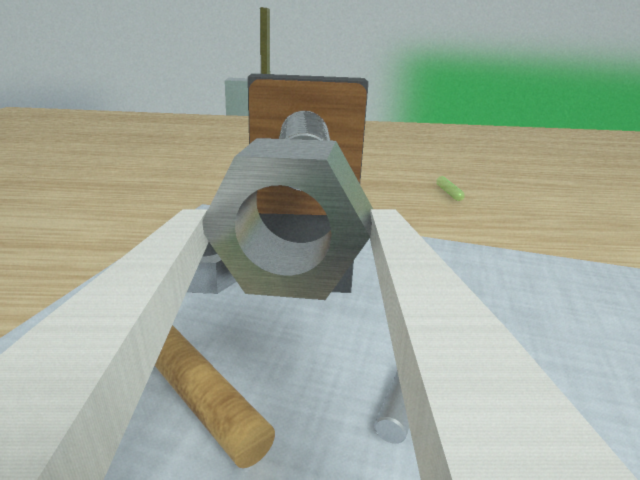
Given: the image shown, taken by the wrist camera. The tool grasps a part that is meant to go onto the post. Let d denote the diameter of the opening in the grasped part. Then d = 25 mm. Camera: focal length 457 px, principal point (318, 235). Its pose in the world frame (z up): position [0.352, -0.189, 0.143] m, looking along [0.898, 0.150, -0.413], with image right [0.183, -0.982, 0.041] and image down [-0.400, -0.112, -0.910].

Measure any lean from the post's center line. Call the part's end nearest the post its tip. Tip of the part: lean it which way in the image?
Left
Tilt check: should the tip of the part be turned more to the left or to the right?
left
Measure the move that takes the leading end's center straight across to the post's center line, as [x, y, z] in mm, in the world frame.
[0.4, -1.8, -0.9]
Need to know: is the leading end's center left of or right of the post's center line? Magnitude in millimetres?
left, 2 mm
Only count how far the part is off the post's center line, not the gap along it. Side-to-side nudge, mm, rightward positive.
2 mm
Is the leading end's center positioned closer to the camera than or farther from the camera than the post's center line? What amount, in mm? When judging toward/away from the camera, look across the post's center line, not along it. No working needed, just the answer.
closer, 1 mm
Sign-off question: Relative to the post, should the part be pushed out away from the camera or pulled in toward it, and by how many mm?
Out away from the camera, 1 mm
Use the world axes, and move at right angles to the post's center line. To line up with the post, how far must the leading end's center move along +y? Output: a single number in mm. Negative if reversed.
-2
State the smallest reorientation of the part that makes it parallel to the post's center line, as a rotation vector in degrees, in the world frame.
[0, 0, 10]
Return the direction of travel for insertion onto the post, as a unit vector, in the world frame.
[0.98, 0.21, 0.00]
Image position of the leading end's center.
(297, 204)
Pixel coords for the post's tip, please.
(304, 163)
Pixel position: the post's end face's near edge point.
(305, 135)
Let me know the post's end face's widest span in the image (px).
55 px
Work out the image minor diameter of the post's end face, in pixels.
54 px
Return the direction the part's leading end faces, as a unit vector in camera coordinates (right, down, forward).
[0.14, -0.40, 0.90]
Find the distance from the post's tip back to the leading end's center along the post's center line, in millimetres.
48 mm
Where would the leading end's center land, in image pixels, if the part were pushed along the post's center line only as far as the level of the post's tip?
(299, 160)
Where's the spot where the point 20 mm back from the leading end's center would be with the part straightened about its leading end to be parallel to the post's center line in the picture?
(296, 232)
